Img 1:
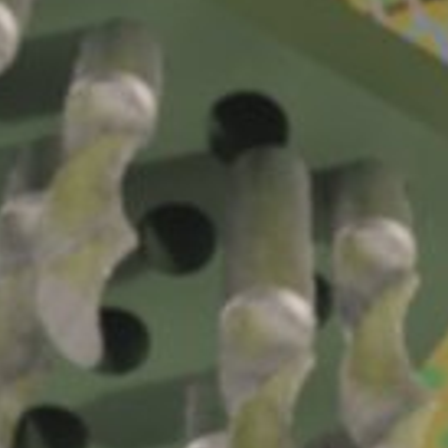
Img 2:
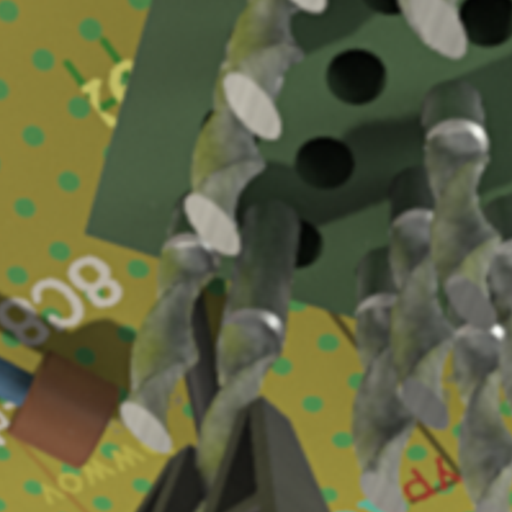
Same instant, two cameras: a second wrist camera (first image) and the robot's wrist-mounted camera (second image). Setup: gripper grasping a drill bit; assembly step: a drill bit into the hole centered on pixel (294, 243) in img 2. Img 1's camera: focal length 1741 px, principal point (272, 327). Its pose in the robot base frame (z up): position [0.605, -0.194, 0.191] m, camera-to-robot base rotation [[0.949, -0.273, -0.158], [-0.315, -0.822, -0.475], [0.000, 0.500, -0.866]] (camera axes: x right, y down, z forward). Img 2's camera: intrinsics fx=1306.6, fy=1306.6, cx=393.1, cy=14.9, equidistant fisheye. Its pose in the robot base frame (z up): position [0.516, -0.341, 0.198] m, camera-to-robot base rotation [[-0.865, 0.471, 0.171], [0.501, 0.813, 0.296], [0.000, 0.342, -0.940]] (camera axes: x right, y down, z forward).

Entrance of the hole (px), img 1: (246, 130)
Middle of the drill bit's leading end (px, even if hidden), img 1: (268, 180)
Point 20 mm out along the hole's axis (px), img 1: (243, 217)
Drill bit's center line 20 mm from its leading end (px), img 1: (267, 271)
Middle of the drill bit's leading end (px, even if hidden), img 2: (272, 221)
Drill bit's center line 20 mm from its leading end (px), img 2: (260, 292)
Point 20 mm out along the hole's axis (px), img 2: (285, 315)
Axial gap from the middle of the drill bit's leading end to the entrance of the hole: 1.2 mm
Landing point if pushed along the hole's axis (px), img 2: (272, 218)
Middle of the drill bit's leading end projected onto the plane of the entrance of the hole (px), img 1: (268, 175)
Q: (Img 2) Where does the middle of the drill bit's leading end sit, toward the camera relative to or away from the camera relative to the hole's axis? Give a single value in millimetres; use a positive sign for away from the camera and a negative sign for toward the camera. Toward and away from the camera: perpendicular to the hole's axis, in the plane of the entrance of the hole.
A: -3.9
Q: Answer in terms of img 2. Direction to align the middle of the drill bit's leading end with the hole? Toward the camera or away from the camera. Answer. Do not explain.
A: Away
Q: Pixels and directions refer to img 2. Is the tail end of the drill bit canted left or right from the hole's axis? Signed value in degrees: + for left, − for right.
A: 0
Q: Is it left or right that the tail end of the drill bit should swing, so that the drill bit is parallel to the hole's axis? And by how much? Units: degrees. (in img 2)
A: 0°
